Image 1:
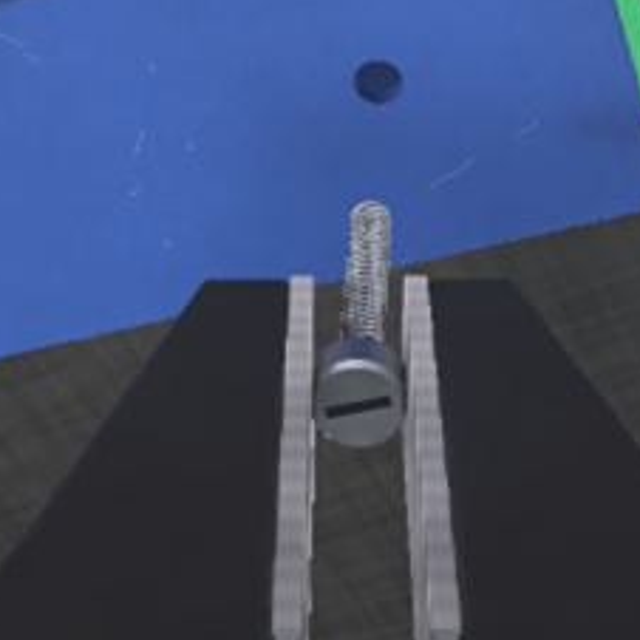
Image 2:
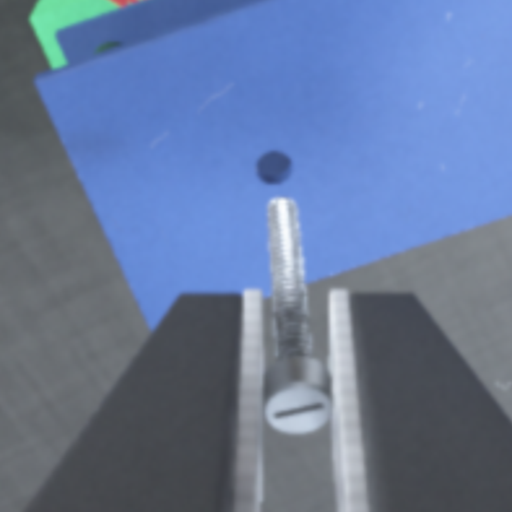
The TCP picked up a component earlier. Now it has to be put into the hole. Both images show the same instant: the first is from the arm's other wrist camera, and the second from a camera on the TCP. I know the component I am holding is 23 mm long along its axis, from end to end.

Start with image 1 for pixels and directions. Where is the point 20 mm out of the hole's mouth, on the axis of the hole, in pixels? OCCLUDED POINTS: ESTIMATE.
(365, 231)

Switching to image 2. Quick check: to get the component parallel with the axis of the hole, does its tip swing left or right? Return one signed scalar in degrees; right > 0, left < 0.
-2

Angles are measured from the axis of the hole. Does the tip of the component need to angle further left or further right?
Further left

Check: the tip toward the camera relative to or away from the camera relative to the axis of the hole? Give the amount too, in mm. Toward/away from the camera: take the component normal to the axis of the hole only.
toward, 3 mm

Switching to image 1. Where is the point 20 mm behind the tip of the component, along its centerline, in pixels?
(360, 374)

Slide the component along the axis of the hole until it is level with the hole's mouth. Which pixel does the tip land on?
(379, 115)

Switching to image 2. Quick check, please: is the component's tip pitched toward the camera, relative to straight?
Yes

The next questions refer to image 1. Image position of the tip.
(371, 218)

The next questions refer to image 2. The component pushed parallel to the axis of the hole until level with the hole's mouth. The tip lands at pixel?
(272, 142)

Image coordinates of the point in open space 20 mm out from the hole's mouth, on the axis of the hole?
(287, 271)

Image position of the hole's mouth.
(274, 168)

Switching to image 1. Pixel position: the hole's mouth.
(378, 82)

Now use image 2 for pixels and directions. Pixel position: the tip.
(281, 207)

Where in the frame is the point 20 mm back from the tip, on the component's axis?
(295, 375)
